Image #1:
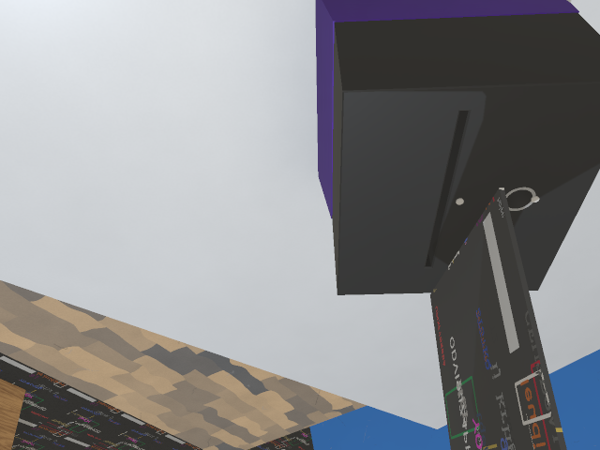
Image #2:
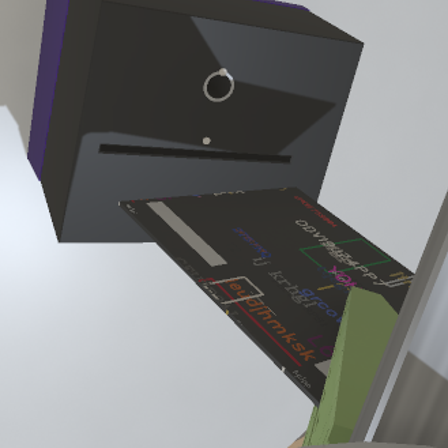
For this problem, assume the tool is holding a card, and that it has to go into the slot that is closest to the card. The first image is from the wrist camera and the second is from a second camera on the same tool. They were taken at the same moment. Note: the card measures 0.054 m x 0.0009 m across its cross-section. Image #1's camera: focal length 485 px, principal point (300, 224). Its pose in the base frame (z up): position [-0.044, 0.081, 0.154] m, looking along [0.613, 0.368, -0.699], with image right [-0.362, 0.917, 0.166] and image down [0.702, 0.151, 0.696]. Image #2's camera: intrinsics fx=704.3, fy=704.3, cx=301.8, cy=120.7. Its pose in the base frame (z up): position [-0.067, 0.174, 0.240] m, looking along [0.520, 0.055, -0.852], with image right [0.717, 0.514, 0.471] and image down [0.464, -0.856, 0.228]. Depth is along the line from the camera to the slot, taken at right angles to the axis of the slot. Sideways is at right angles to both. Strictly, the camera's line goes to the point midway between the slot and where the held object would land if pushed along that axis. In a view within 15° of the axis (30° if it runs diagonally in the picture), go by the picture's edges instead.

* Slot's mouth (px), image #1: (443, 201)
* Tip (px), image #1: (459, 251)
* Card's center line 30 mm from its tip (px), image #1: (482, 386)
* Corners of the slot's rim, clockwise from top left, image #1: (460, 113), (468, 113), (431, 266), (425, 266)
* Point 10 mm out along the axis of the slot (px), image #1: (452, 228)
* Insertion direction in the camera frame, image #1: [0.00, -0.71, 0.70]
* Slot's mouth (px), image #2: (202, 154)
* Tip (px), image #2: (216, 194)
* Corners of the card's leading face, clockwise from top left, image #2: (124, 200), (291, 186), (290, 189), (123, 204)
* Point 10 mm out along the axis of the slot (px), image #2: (215, 170)
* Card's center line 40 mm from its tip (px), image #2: (325, 285)
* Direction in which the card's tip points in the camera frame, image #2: [-0.64, -0.41, 0.65]
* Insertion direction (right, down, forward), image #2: [-0.43, -0.39, 0.81]
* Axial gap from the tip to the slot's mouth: 20.7 mm
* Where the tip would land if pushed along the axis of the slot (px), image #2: (190, 158)
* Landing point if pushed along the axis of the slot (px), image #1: (440, 192)
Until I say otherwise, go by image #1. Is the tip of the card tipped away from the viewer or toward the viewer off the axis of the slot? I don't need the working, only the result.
Toward
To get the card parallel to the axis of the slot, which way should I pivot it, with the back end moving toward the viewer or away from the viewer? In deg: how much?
Toward, 14°
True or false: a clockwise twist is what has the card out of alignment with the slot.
True
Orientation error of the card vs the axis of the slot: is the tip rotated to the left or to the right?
Right
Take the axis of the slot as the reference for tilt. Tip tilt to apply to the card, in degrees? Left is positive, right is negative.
+6°
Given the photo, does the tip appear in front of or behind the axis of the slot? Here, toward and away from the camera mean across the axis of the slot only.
In front
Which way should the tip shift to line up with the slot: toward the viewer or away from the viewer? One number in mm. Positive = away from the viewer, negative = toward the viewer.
3.5
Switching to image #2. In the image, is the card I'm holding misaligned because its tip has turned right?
No
